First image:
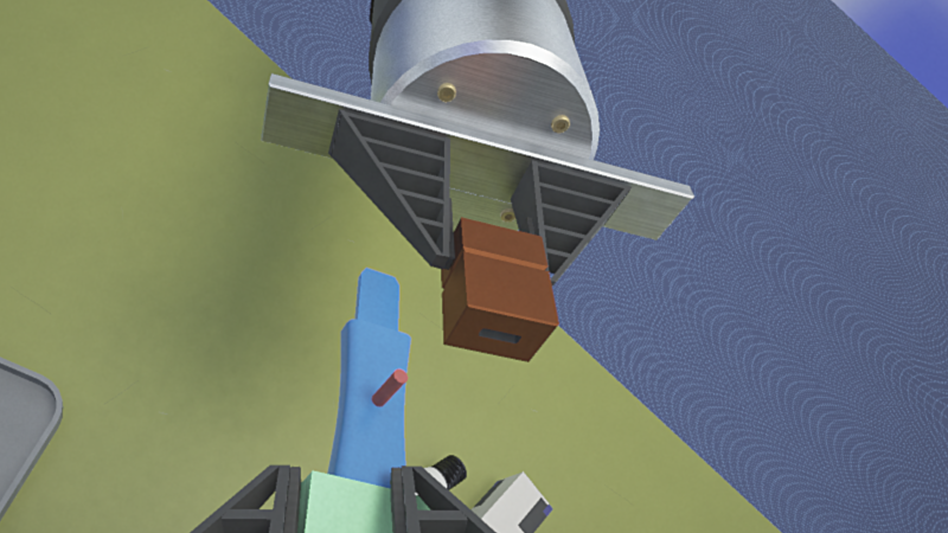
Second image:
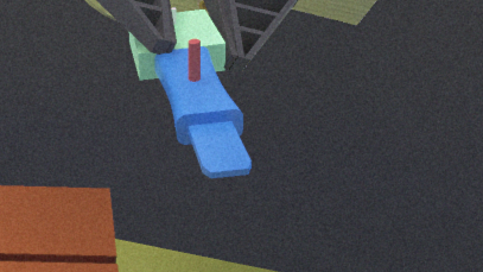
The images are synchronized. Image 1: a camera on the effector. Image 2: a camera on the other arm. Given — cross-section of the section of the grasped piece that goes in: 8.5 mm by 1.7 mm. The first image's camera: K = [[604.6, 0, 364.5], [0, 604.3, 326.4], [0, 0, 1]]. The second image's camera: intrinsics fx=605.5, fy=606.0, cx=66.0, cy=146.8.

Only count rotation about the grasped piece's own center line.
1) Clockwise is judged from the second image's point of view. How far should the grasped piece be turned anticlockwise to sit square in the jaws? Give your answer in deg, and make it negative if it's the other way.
-22
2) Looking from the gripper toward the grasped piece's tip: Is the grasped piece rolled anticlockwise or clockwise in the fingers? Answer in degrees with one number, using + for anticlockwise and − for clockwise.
-22
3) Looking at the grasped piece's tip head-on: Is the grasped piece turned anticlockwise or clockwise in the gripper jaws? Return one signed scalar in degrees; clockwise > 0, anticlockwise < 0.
-22
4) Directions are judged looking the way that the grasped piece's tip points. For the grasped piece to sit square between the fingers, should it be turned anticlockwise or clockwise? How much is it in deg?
Anticlockwise, 22°
